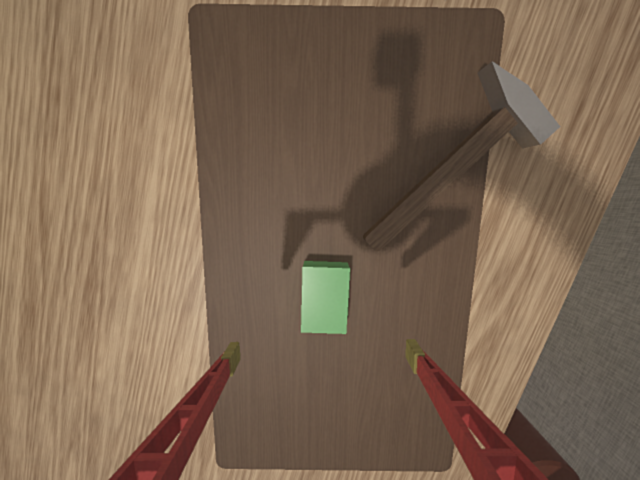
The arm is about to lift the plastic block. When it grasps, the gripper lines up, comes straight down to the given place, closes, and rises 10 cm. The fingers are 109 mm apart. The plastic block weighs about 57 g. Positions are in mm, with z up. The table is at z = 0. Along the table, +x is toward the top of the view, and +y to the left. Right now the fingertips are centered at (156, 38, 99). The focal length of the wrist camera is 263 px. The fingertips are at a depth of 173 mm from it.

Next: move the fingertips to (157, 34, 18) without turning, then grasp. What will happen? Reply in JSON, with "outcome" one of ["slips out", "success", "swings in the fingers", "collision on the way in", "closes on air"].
{"outcome": "success"}

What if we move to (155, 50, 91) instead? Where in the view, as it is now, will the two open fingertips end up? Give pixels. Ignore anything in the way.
(226, 345) and (383, 343)

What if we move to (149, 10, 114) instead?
(279, 375) and (458, 372)

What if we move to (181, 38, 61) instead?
(253, 294) and (391, 292)

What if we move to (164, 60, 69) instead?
(222, 318) and (364, 316)
